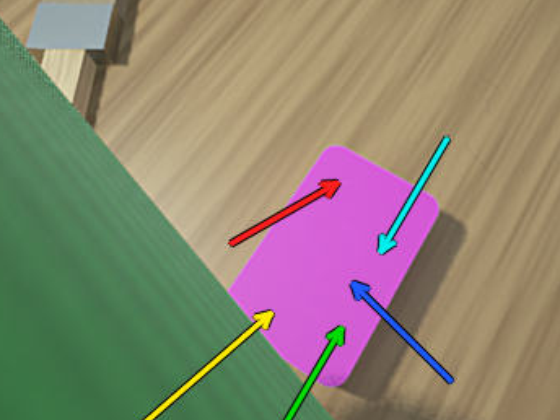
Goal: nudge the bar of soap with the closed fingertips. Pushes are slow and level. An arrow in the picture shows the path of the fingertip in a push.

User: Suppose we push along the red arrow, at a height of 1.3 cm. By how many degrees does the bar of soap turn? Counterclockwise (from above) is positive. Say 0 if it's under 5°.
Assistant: -16
